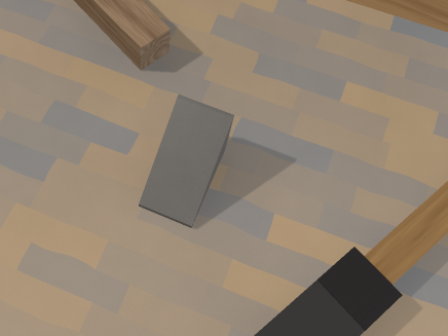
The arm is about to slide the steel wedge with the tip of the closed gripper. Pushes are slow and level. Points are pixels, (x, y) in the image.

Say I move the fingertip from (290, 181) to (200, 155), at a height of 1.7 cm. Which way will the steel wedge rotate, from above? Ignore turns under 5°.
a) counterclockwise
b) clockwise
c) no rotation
c
